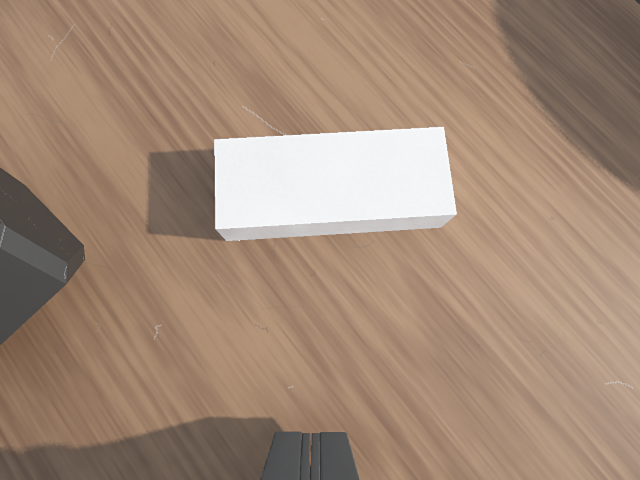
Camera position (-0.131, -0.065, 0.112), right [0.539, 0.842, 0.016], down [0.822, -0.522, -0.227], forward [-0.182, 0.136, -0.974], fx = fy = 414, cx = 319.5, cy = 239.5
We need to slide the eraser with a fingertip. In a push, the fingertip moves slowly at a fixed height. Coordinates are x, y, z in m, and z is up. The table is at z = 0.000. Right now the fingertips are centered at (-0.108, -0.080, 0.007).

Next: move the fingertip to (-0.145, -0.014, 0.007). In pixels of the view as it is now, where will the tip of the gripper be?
(445, 189)

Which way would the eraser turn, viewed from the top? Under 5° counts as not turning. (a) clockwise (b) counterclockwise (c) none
b
